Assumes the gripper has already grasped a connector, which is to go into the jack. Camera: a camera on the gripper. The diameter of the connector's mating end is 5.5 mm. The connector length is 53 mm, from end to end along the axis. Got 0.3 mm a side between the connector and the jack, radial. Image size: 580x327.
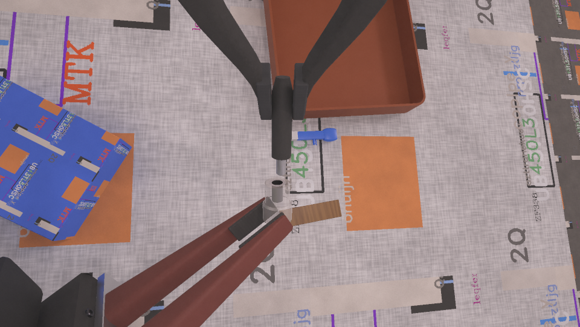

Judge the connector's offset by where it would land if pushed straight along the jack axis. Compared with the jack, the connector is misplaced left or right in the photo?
Right
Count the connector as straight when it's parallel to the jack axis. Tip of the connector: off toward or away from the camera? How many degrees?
Away, 4°
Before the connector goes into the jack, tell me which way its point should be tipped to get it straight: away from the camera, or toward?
Toward
